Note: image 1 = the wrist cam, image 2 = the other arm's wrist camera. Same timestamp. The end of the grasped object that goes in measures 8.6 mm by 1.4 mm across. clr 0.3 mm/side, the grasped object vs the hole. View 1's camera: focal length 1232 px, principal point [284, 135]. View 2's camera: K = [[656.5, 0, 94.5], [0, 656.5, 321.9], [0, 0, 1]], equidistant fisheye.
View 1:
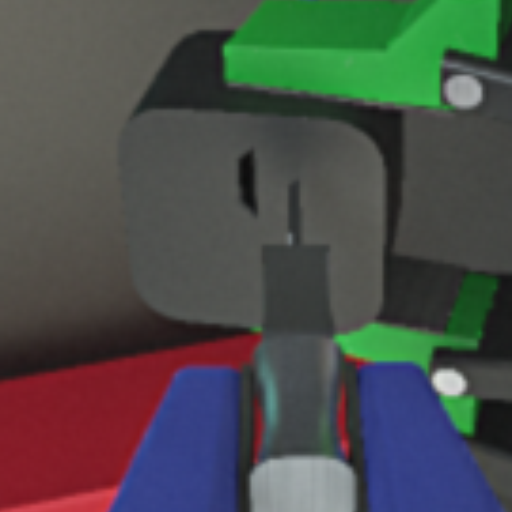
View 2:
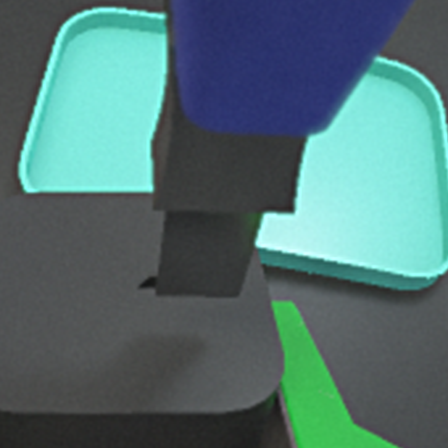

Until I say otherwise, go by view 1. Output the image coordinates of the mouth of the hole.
[246, 183]

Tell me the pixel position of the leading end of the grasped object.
[293, 205]

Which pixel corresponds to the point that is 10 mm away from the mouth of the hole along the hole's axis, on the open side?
[228, 224]

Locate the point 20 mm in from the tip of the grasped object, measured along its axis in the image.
[296, 302]

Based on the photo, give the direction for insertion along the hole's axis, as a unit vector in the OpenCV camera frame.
[0.19, -0.49, 0.85]

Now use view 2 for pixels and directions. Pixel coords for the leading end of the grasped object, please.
[196, 291]

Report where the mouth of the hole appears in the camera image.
[177, 280]

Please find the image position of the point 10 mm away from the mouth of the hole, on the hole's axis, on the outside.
[185, 211]

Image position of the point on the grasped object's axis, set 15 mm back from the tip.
[218, 189]

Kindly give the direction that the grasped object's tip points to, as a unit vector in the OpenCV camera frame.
[0.01, 0.52, 0.85]

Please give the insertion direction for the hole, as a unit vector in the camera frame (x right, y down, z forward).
[0.00, 0.68, 0.73]

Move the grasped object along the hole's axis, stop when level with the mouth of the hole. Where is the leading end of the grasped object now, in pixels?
[190, 328]

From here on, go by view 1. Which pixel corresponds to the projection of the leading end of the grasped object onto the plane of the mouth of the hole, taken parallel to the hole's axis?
[301, 182]

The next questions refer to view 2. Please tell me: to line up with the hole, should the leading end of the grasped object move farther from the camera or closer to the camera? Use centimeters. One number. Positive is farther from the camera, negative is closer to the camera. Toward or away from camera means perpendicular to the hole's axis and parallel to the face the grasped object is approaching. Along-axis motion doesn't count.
0.71

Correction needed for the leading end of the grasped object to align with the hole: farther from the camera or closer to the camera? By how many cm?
0.71 cm farther

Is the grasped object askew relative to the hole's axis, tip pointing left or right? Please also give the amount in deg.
1.9° left

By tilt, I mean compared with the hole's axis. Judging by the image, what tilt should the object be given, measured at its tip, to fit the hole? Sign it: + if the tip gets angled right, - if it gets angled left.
1.9°

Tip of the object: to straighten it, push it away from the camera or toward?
Toward

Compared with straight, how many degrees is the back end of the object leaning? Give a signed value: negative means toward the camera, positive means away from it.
-11.2°

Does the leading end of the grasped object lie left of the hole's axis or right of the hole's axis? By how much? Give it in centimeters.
0.22 cm right
